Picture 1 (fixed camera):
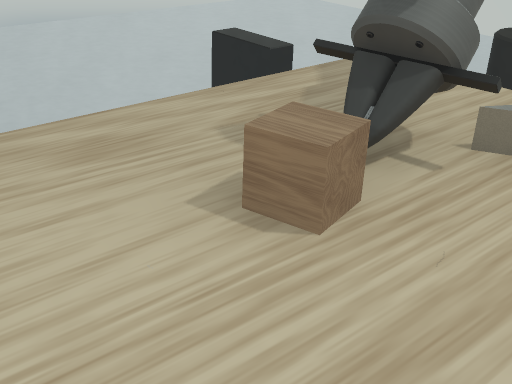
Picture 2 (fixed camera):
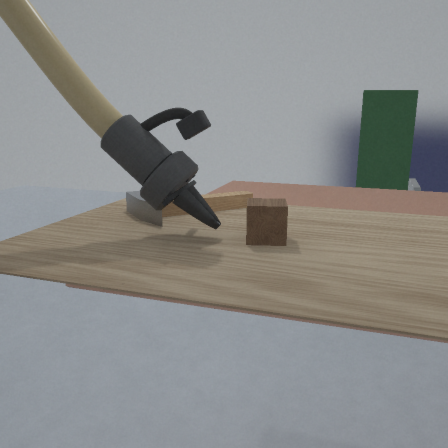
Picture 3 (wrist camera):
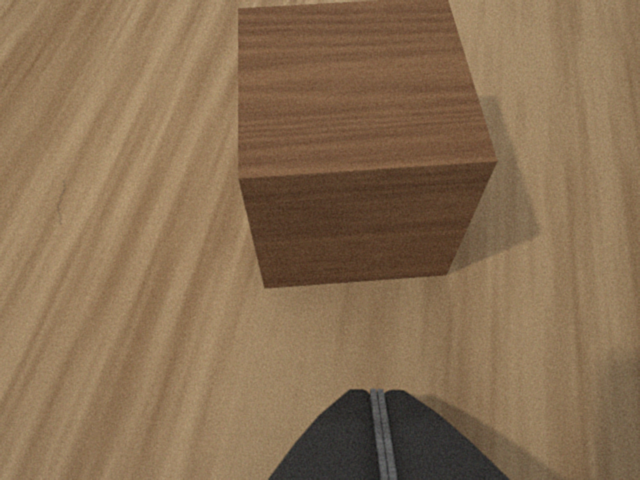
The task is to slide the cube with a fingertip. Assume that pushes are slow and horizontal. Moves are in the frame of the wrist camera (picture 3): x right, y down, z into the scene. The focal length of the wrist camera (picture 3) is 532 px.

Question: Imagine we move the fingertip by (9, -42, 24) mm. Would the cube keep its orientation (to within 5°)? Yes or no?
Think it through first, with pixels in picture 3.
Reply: The push goes from (376, 402) to (403, 208).
In picture 3, it goes mostly up.
The center of mass is at (350, 151). Projected to the push's height, it's at (348, 173).
The push's line passes right of the center of mass.
Pushing up, right of the center of mass, turns it counterclockwise.
Answer: No

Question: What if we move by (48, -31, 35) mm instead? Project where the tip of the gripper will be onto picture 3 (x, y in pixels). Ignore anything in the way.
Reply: (538, 251)

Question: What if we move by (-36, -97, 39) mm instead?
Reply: (232, 15)

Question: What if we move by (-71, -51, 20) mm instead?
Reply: (77, 169)

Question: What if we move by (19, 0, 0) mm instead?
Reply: (465, 402)

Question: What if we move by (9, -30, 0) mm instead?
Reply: (420, 260)
